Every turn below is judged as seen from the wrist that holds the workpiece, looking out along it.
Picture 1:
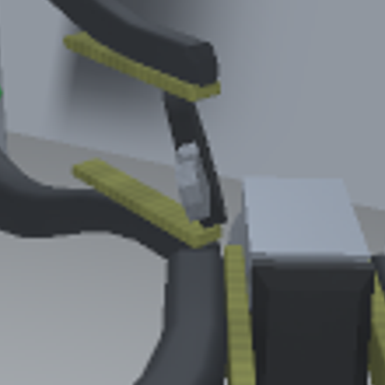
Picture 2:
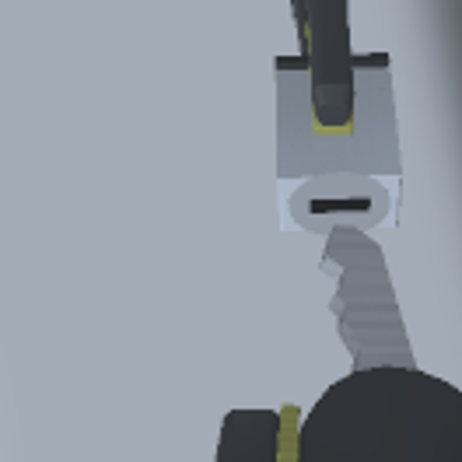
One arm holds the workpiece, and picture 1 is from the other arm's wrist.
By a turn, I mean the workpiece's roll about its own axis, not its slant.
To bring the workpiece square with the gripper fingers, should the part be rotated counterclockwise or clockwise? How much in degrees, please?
16 degrees counterclockwise

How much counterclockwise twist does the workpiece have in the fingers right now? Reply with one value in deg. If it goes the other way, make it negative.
-16
